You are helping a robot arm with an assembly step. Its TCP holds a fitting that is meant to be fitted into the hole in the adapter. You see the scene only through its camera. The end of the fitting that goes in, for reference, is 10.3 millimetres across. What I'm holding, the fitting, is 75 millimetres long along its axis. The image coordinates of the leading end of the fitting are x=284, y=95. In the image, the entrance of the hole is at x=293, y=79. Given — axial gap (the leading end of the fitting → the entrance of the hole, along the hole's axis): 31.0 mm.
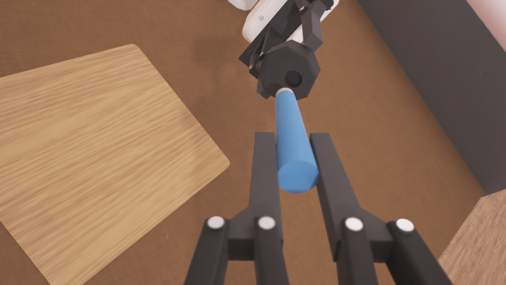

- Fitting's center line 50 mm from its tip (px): x=292, y=142
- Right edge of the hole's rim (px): x=302, y=80
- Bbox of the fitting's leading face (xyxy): [276, 87, 292, 102]
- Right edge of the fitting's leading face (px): x=292, y=95
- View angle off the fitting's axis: 25°
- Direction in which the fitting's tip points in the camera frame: [0.01, -0.54, 0.84]
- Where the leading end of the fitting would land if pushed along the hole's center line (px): x=297, y=75
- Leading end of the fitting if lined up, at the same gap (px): x=280, y=99
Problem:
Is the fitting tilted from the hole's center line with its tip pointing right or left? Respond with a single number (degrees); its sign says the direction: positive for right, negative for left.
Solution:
-19
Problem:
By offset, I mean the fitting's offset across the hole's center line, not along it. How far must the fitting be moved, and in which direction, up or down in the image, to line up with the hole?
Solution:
3.0 mm down
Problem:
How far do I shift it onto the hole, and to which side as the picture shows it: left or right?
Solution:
2.6 mm to the left
